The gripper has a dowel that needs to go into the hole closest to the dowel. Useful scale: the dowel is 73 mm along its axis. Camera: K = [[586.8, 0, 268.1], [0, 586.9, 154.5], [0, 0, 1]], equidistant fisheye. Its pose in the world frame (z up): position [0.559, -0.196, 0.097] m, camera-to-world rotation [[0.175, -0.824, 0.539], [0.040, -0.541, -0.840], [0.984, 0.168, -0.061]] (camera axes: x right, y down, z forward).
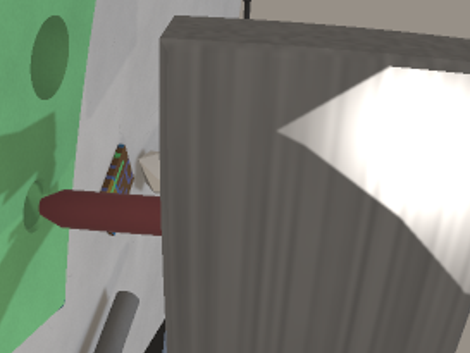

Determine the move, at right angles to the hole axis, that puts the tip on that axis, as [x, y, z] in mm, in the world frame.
[-0.1, 0.1, 0.0]
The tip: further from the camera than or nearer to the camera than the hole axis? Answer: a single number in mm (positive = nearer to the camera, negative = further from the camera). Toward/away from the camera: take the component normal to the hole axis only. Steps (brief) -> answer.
Tip at (41, 206), hole at (36, 205)
Gap along the axis ≈ 1.5 mm
Pushed straight in, it lands at (36, 205)
Its miss has a component of 0.1 px further from the camera
Scale that way ≈ 1.77 px/mm
Offset = 0.1 / 1.77 = 0.1 mm
Answer: -0.1
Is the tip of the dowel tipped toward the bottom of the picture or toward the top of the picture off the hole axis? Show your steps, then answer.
Tip at (41, 206)
20 mm back along its center line: (124, 213)
If it were straight, that would be at (121, 223)
The difference has a component of 10.7 px toward the top of the picture
At about 4.43 px/mm, that's 10.7 / 4.43 = 2.4 mm
Its tail end leans asin(2.4 / 20) = 7° that way, so its tip points toward the bottom of the picture
Answer: Down
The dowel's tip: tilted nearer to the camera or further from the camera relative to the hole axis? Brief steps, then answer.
If it were straight, the dowel would be seen about 66° from end-on
It's seen about 70° from end-on
Its tail end leans 70 - 66 = 4° further from the camera, so its tip points nearer to the camera
Answer: Nearer
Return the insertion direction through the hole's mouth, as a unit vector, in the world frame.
[0.00, 0.00, -1.00]
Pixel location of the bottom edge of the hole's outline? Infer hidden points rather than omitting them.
(31, 229)
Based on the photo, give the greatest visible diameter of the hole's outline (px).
48 px
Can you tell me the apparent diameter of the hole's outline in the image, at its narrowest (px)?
20 px
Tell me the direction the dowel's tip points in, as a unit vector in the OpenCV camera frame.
[-1.00, -0.06, -0.03]
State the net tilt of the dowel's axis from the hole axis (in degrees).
8°
